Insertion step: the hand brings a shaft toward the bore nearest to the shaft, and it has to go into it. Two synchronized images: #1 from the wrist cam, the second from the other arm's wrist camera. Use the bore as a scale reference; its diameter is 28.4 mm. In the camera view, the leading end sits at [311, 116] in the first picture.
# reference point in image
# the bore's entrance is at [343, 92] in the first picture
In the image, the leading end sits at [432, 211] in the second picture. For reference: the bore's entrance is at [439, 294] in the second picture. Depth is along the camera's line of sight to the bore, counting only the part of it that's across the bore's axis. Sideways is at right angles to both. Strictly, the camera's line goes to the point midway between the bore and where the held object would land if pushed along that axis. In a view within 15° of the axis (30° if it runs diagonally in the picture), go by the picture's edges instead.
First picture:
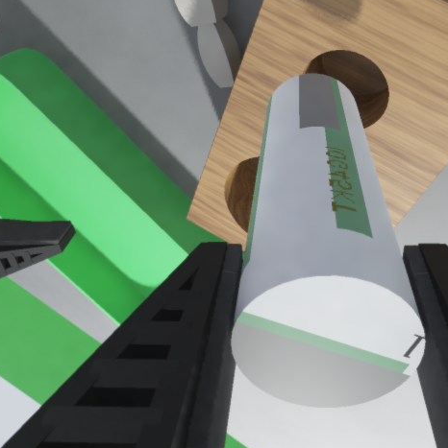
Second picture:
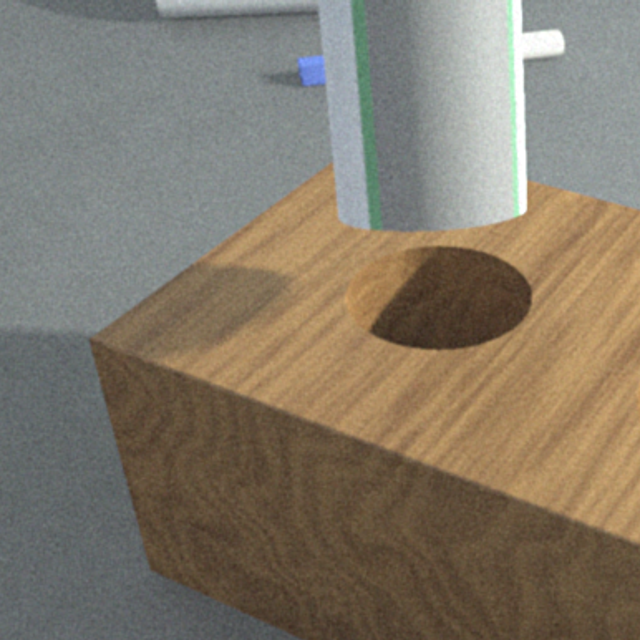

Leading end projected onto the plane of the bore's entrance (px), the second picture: [434, 314]
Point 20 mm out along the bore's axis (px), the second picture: [437, 175]
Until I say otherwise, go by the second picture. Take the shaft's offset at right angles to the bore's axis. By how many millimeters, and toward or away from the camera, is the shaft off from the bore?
5.2 mm toward the camera.
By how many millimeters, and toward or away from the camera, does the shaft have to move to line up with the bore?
5.2 mm away from the camera.
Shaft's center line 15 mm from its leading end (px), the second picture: [425, 98]
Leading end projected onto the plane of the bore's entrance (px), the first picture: [326, 90]
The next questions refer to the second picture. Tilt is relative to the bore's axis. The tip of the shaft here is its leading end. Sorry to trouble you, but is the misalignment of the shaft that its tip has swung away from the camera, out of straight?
No
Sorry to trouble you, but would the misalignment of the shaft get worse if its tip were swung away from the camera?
No
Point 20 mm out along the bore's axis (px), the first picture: [327, 124]
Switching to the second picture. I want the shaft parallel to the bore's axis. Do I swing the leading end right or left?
Left
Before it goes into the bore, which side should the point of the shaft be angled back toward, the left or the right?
It should be angled back toward the left.
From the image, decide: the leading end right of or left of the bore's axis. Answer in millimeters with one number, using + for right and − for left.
-0.8
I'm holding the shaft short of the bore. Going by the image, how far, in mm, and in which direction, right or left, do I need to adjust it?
0.8 mm, right
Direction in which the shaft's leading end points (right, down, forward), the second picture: [0.04, 0.92, 0.39]
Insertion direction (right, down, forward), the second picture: [-0.01, 0.75, 0.66]
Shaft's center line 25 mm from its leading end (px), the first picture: [314, 162]
